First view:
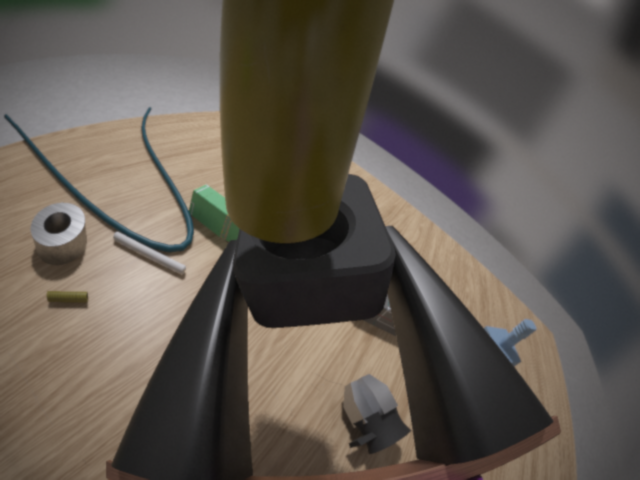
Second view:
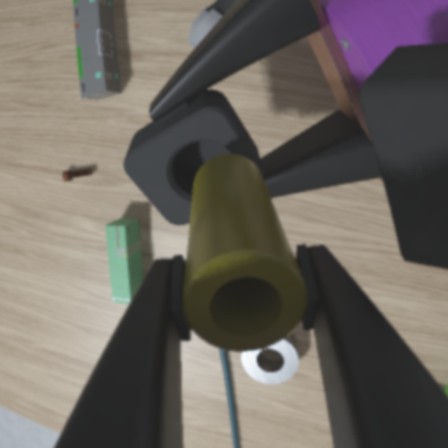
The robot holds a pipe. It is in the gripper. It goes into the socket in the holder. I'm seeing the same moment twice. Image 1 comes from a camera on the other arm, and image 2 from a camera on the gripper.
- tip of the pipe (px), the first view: [282, 199]
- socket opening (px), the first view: [302, 221]
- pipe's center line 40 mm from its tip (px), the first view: [303, 22]
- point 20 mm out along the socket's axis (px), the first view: [295, 159]
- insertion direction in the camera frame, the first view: [0.05, 0.74, 0.67]
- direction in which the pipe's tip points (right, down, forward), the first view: [-0.16, 0.66, 0.73]
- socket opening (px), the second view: [203, 172]
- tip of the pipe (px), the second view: [228, 187]
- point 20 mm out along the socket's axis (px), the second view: [203, 199]
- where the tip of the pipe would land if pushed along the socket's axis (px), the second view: [227, 169]
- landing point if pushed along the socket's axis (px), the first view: [289, 243]
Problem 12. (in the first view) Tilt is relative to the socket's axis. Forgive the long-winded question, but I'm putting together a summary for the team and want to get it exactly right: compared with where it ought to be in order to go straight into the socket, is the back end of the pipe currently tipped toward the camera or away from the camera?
Toward
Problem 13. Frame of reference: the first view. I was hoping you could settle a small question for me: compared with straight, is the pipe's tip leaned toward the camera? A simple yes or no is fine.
No
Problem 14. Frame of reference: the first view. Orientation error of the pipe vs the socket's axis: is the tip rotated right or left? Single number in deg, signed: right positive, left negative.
-11
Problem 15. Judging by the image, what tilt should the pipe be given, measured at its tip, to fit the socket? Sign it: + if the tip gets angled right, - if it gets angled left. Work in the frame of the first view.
11°
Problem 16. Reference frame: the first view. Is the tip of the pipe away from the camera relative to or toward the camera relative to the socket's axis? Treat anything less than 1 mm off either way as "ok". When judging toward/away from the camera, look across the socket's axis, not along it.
toward
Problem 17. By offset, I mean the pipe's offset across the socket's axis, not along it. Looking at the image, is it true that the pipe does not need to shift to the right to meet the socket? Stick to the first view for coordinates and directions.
No
